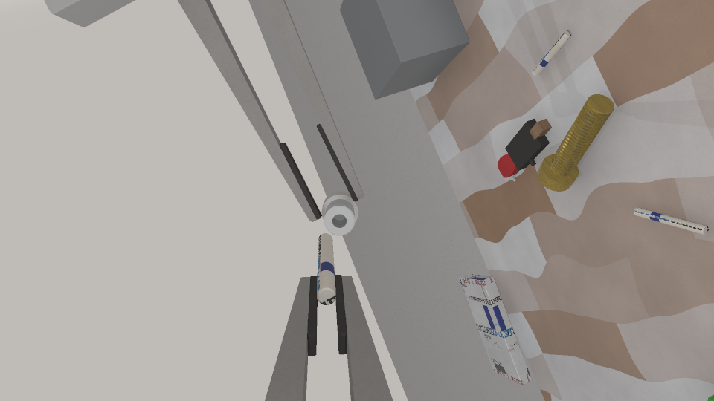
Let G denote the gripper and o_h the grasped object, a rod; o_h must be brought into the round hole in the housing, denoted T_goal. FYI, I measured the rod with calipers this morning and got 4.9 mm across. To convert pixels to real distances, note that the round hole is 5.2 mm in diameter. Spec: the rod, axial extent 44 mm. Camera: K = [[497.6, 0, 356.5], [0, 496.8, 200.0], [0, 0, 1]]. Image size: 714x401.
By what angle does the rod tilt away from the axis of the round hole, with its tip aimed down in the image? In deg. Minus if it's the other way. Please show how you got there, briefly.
Tip at (325, 239)
30 mm back along its center line: (326, 275)
If it were straight, that would be at (320, 268)
The difference has a component of 7.2 px down in the image
At about 3.4 px/mm, that's 7.2 / 3.4 = 2.1 mm
Its back end leans asin(2.1 / 30) = 4° that way, so its tip points up in the image
So: -4

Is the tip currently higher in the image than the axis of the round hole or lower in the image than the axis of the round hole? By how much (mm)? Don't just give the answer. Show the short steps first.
Tip at (325, 239), round hole at (339, 221)
Gap along the axis ≈ 11.6 mm
Pushed straight in, it lands at (326, 231)
Its miss has a component of 9.9 px down in the image
Scale that way ≈ 2.69 px/mm
Offset = 9.9 / 2.69 = 3.7 mm
So: Lower, 3.7 mm

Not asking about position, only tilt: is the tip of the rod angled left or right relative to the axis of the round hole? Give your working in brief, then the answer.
Tip at (325, 239)
30 mm back along its center line: (326, 275)
If it were straight, that would be at (320, 268)
The difference has a component of 5.1 px right
At about 3.57 px/mm, that's 5.1 / 3.57 = 1.4 mm
Its back end leans asin(1.4 / 30) = 3° that way, so its tip points left
So: Left
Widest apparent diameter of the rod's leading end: 12 px
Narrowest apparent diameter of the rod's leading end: 11 px
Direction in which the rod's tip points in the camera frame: [-0.07, -0.26, 0.96]
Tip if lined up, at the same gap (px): (339, 229)
